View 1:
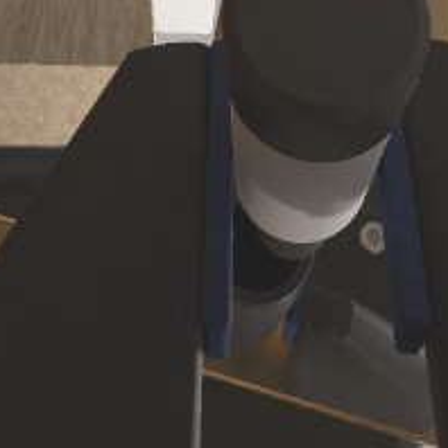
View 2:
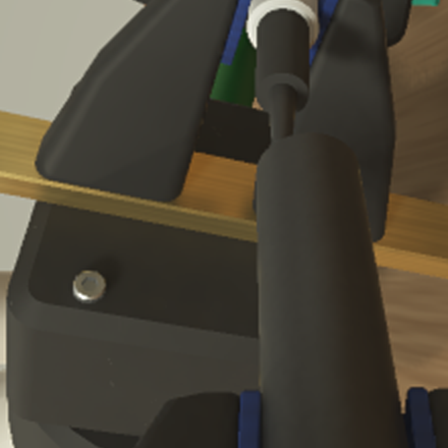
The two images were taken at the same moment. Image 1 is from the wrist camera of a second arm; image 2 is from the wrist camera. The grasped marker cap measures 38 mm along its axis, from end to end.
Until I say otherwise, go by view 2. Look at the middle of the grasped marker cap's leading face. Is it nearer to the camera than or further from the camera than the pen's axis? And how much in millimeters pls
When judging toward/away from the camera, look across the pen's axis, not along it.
0.1 mm further
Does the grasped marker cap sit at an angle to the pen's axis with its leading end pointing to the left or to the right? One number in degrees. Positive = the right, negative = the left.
-2.6
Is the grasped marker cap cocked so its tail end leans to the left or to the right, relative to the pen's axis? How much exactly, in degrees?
2.6° right
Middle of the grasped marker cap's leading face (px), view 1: (259, 242)
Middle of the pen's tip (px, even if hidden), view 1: (288, 241)
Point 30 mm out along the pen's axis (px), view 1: (279, 296)
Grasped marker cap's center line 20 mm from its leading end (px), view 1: (249, 277)
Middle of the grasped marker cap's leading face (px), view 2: (307, 171)
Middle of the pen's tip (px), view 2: (281, 146)
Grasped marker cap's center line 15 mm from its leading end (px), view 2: (318, 286)
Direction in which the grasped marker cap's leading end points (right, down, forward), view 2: [-0.08, -0.61, 0.79]
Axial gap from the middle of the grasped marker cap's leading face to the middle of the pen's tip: 3.8 mm
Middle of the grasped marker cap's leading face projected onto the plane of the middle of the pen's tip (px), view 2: (307, 147)
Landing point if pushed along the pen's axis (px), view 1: (259, 233)
